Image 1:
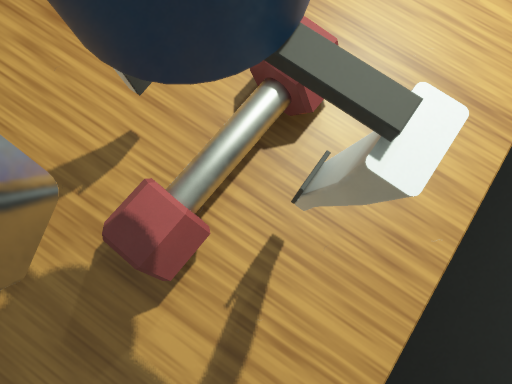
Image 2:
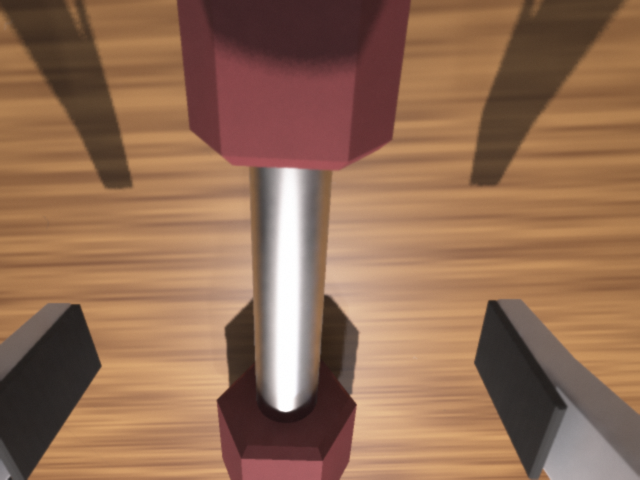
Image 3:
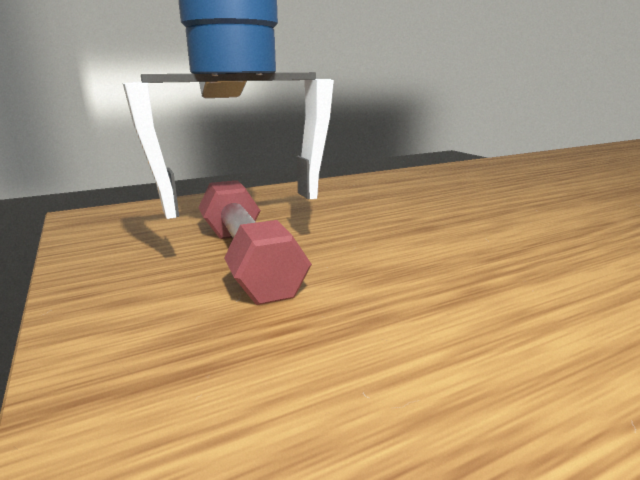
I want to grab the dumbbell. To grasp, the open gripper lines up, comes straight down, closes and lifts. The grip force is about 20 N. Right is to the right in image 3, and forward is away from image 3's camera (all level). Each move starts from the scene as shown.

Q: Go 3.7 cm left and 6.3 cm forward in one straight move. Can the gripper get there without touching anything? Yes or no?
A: Yes

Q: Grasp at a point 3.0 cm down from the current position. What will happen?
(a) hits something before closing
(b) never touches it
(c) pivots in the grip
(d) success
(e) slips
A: d

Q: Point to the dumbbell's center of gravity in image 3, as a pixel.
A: [245, 230]

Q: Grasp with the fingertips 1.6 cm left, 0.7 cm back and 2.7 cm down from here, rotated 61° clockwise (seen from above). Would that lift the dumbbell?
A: No.

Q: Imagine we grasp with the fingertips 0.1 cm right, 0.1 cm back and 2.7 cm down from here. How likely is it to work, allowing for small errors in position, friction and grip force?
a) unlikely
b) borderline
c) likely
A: c
